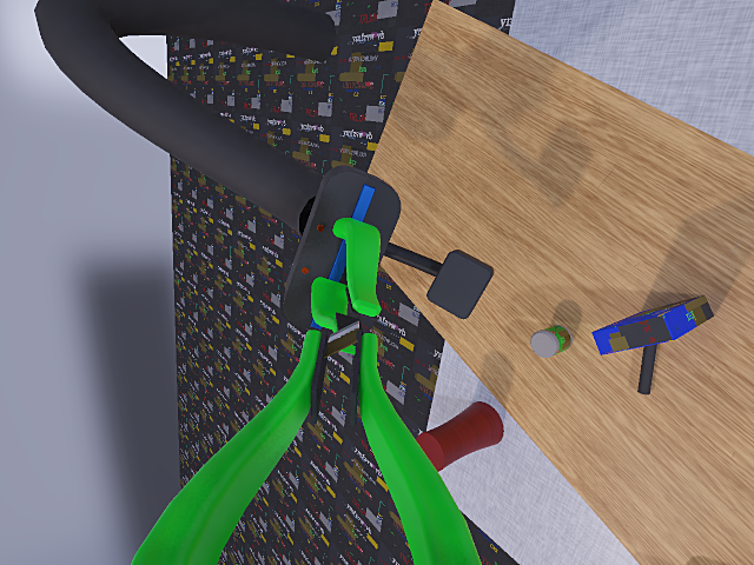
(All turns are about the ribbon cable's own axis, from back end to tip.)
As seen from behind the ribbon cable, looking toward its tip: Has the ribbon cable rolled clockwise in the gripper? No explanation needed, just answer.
No

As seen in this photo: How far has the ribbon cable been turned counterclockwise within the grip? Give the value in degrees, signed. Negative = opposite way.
30.6

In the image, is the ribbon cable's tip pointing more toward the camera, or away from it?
Away
